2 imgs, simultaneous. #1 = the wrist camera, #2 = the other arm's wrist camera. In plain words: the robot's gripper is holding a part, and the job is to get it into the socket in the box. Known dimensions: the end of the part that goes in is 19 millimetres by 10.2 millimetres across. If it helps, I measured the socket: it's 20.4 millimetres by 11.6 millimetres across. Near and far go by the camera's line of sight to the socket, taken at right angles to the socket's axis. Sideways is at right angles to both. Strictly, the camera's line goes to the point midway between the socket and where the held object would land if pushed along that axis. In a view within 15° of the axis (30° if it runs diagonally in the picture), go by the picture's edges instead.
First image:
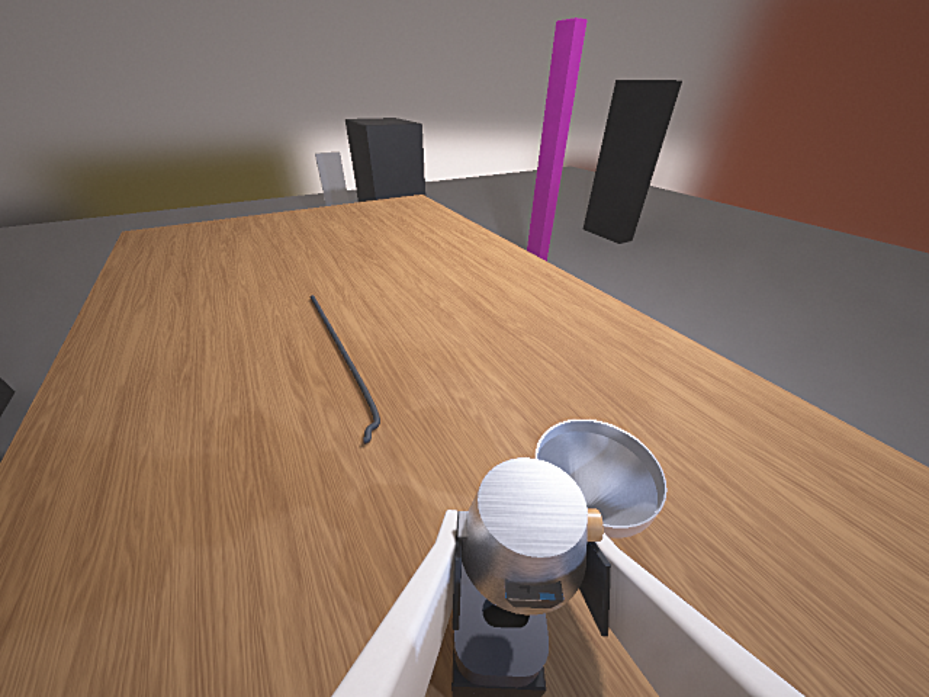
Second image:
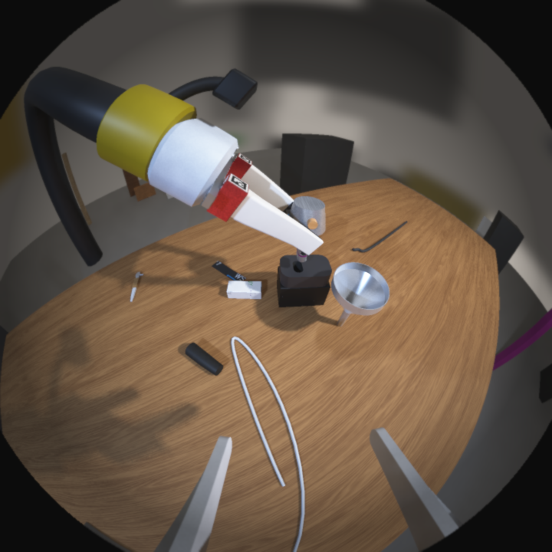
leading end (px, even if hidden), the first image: [509, 592]
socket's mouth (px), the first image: [505, 611]
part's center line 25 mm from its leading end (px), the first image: [515, 566]
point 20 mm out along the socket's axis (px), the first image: [510, 594]
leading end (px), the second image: [301, 257]
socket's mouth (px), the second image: [297, 266]
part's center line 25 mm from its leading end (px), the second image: [303, 239]
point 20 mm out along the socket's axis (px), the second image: [299, 254]
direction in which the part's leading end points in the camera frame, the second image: [-0.03, 0.68, 0.73]
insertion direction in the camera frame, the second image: [-0.03, 0.68, 0.73]
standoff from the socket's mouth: 15.6 mm
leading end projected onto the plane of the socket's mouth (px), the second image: [299, 266]
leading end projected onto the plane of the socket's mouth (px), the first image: [505, 606]
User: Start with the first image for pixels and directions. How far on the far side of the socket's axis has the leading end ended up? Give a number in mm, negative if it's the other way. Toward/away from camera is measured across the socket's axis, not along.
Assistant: 1.9
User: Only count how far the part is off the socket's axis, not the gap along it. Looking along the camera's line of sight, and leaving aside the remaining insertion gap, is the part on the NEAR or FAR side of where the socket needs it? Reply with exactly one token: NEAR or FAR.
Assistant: FAR
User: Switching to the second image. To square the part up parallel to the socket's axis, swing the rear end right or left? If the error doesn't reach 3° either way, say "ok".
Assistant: ok
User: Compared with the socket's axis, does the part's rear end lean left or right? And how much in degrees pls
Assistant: 0°
